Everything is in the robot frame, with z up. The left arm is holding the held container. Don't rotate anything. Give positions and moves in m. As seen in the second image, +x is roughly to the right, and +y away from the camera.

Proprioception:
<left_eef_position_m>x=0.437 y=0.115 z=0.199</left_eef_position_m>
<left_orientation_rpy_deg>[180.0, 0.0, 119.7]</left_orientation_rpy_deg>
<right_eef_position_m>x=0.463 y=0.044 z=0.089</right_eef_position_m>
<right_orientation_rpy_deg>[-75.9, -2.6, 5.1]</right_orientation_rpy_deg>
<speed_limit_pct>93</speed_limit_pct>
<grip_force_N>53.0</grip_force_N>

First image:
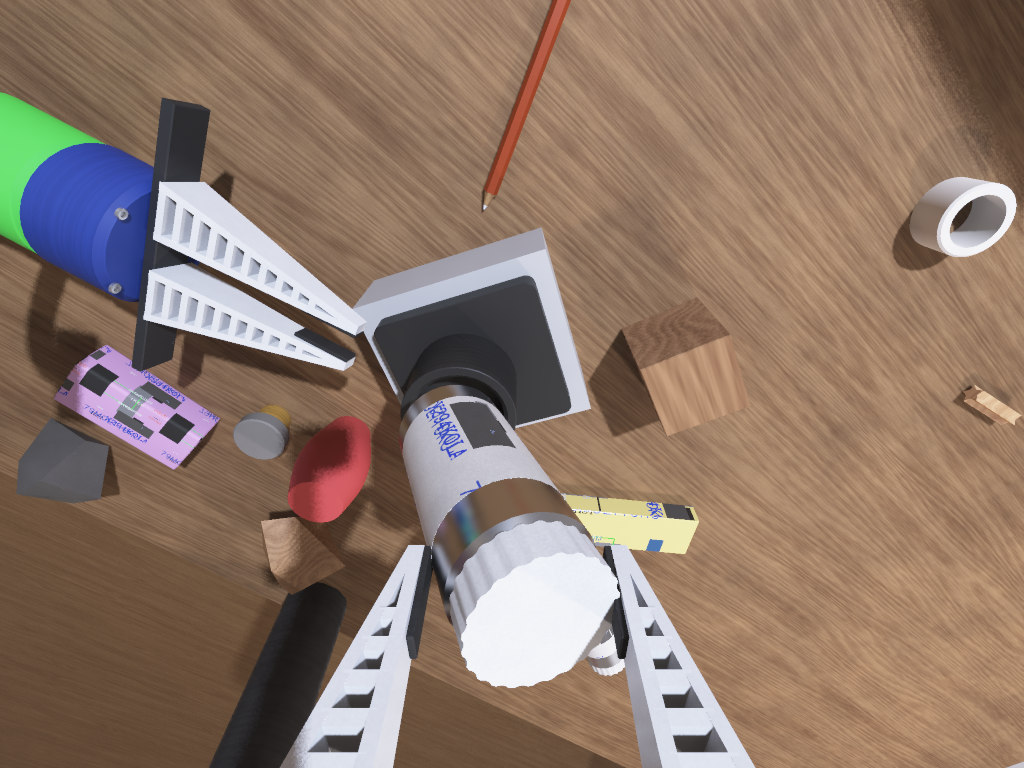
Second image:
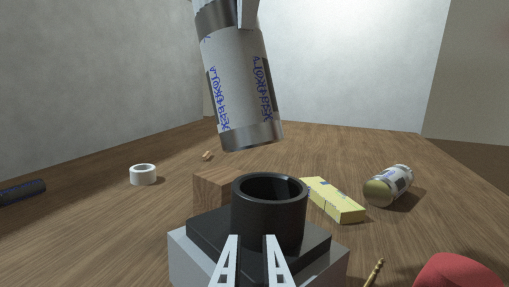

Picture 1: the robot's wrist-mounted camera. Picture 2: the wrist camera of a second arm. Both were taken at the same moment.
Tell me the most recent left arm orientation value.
[180.0, 0.0, 119.7]
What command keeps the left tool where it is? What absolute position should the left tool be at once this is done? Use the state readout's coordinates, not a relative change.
x=0.437 y=0.115 z=0.199
